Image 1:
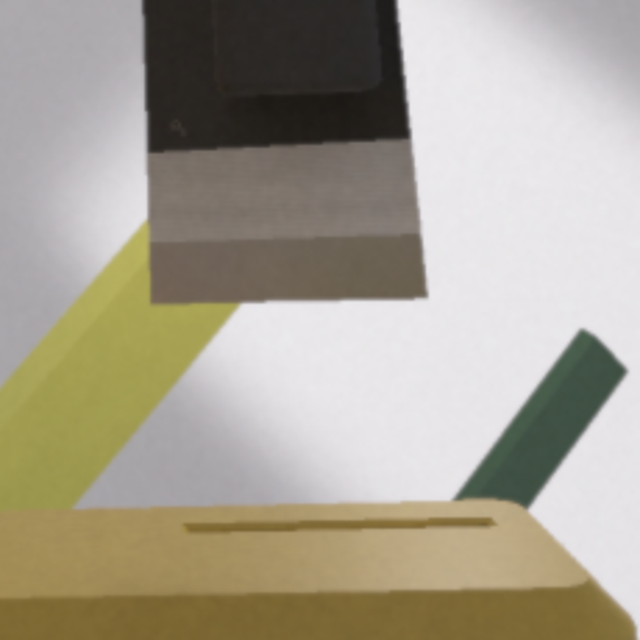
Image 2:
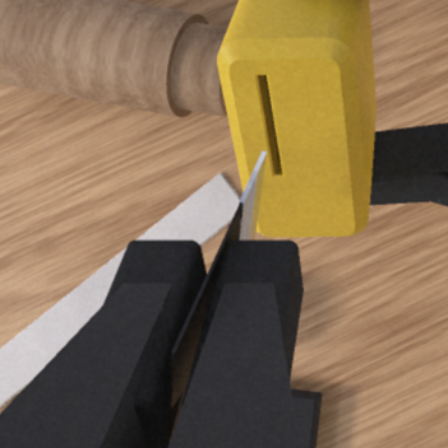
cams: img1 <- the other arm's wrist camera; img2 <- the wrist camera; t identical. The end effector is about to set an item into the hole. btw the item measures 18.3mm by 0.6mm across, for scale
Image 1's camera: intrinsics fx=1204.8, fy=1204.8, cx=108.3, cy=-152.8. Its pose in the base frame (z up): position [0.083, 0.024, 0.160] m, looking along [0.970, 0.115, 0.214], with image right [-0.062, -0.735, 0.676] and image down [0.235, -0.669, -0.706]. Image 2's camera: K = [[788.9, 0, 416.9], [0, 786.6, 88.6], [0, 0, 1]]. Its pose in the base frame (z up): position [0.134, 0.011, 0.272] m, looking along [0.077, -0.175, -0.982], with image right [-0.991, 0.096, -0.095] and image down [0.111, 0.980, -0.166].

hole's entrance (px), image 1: [337, 524]
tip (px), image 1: [286, 302]
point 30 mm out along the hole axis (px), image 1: [304, 46]
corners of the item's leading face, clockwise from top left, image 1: [153, 304], [155, 304], [426, 299], [425, 299]
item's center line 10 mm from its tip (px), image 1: [275, 147]
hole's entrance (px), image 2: [270, 128]
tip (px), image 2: [258, 200]
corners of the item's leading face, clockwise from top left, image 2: [262, 151], [266, 152], [254, 244], [250, 243]
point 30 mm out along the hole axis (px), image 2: [232, 280]
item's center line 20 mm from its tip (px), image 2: [209, 314]
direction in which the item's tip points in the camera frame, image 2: [0.12, -0.56, 0.82]
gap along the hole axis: 13.4 mm
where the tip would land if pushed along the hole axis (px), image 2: [272, 140]
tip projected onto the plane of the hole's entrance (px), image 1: [300, 525]
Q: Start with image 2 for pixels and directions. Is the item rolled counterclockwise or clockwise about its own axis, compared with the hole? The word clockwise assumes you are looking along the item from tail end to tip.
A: clockwise
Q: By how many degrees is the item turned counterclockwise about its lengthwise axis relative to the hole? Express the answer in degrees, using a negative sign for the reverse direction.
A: -14
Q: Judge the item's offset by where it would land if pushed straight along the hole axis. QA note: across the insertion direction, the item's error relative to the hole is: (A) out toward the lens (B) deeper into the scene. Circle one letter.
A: B
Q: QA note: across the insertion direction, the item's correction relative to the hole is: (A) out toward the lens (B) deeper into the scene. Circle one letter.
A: A
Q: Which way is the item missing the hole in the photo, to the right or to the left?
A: It's missing it to the right.
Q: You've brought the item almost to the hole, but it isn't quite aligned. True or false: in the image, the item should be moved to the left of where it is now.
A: True
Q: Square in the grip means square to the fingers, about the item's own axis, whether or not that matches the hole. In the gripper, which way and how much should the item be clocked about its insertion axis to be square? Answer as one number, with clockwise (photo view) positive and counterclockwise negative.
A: -12°
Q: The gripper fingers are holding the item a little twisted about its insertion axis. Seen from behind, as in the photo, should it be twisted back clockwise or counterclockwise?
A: Counterclockwise
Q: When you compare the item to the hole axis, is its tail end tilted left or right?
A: left
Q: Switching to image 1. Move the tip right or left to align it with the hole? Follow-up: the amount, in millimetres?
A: 2.4 mm right
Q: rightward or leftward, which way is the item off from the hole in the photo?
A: leftward
